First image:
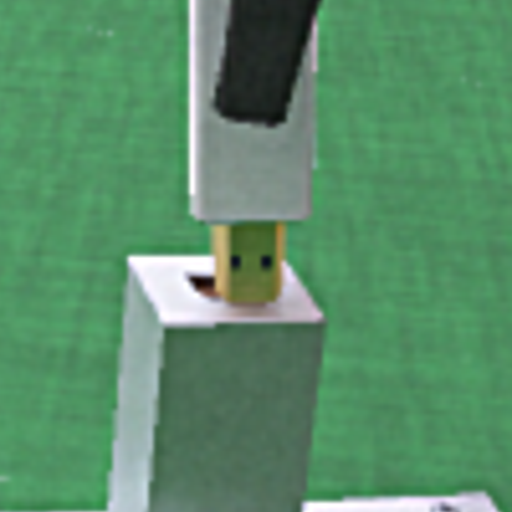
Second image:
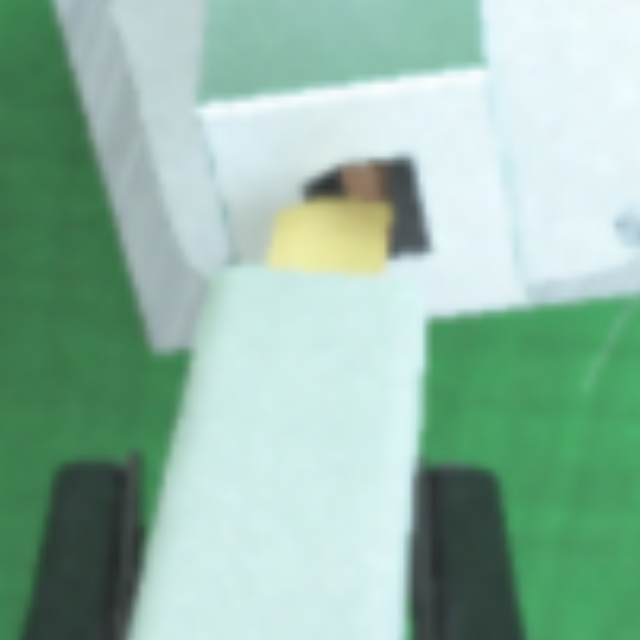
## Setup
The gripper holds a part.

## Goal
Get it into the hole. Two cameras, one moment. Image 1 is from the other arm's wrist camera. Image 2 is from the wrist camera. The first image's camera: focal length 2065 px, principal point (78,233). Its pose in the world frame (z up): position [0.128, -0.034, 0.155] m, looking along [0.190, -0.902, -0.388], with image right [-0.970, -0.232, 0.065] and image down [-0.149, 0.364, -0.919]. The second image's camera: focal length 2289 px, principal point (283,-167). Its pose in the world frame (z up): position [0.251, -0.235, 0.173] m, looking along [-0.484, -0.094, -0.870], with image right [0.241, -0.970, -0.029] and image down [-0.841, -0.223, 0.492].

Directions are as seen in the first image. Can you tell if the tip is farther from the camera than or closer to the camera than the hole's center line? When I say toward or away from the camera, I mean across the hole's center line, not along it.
closer
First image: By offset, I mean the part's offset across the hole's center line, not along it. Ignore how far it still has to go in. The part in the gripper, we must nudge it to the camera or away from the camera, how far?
Away from the camera, 1.9 mm.
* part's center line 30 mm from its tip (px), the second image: (285,561)
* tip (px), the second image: (332,248)
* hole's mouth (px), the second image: (365,212)
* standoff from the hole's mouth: 0.7 mm
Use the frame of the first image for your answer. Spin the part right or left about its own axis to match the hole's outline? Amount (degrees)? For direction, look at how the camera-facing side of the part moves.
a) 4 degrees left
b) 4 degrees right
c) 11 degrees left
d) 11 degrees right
d
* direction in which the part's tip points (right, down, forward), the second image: [0.10, -0.41, 0.91]
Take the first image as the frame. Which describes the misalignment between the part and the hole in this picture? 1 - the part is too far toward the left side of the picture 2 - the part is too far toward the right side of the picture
2
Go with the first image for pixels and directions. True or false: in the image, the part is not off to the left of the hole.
True
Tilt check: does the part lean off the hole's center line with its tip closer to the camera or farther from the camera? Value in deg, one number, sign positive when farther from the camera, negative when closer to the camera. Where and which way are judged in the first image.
5
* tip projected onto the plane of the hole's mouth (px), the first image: (248,294)
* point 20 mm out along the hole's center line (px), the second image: (366,429)
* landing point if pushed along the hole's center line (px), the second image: (332,241)
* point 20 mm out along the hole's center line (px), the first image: (241,130)
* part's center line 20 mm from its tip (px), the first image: (250,137)
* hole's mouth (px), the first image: (225,285)
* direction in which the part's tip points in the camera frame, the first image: [0.03, 0.89, 0.46]
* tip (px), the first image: (248,289)
